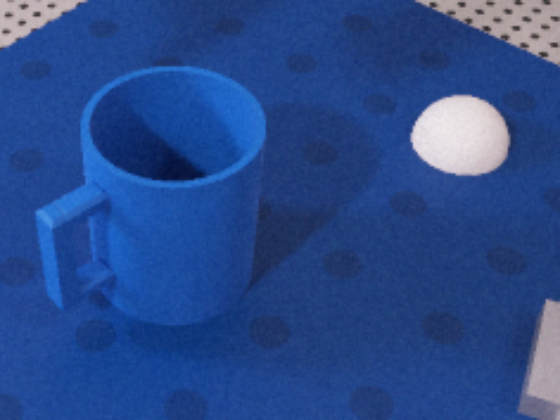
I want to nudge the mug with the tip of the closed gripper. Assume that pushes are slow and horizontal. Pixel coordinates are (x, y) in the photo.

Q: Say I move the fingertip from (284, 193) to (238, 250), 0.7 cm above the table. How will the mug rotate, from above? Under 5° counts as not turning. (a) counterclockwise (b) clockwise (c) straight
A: b
